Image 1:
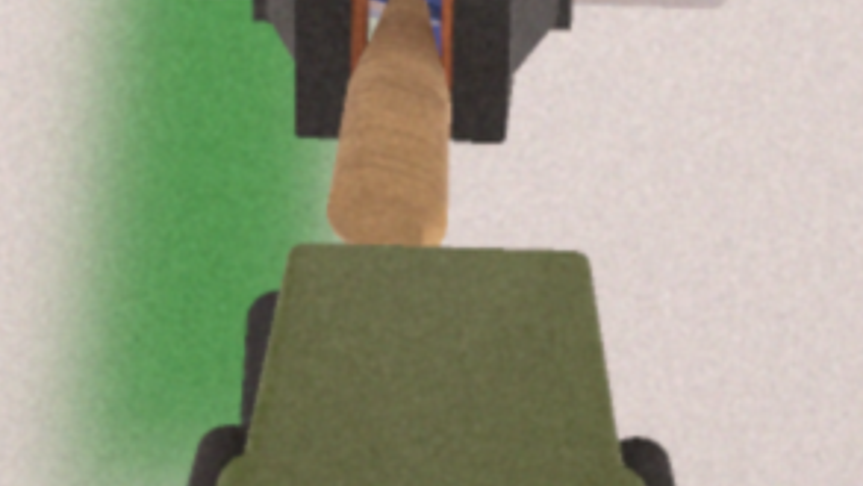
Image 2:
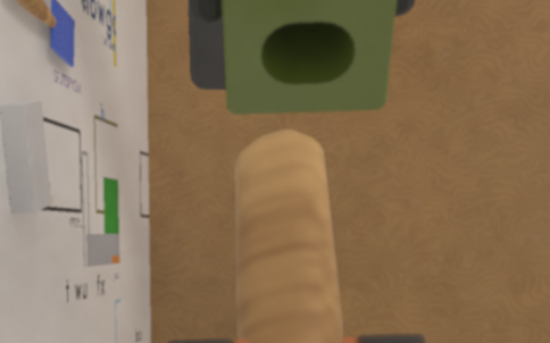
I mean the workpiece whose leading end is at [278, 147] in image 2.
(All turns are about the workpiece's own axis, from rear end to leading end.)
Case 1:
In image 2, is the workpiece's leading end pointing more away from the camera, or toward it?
Away
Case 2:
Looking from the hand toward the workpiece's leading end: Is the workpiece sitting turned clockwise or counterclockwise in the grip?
Counterclockwise
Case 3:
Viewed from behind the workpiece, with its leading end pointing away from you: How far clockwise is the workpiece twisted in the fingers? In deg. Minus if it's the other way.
-18
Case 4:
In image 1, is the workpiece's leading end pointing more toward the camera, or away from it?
Toward
